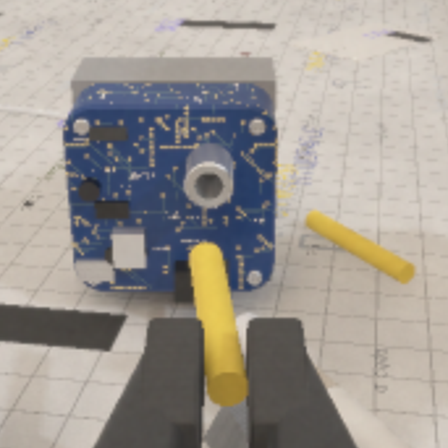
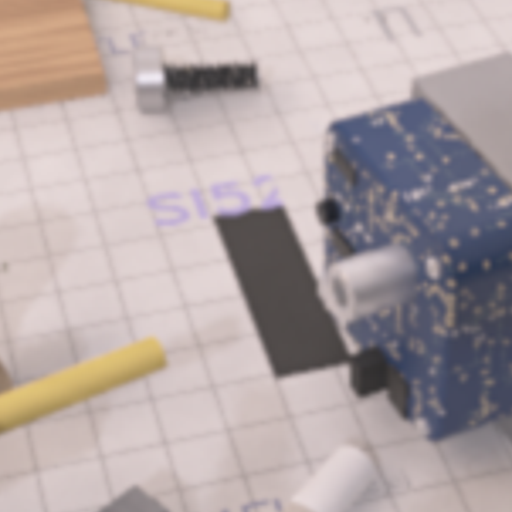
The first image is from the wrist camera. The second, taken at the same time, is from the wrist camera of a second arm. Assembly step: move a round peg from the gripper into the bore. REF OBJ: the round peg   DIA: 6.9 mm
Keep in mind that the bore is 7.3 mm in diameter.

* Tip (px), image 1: (205, 257)
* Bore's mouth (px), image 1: (208, 186)
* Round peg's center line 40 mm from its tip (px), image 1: (223, 363)
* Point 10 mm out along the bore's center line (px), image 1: (208, 202)
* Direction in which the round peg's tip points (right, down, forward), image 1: [-0.10, -0.46, 0.89]
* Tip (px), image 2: (159, 351)
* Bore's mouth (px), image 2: (339, 293)
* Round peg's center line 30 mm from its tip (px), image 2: (15, 409)
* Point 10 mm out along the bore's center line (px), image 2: (294, 307)
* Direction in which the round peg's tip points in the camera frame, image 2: [0.86, -0.38, 0.33]
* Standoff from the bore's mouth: 0.039 m
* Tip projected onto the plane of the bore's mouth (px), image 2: (339, 293)
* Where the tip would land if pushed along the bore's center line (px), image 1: (208, 186)
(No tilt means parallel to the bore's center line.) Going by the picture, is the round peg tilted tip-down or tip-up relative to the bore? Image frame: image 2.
tip-up
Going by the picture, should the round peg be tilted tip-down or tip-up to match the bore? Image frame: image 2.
tip-down
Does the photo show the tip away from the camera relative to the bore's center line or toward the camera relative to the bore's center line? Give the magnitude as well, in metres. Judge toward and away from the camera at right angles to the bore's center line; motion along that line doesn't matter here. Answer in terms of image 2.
0.000 m
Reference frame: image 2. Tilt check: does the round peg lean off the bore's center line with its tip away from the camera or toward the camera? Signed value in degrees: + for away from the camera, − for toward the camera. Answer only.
4.0
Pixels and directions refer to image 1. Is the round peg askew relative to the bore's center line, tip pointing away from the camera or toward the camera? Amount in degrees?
Away, 0.4 deg
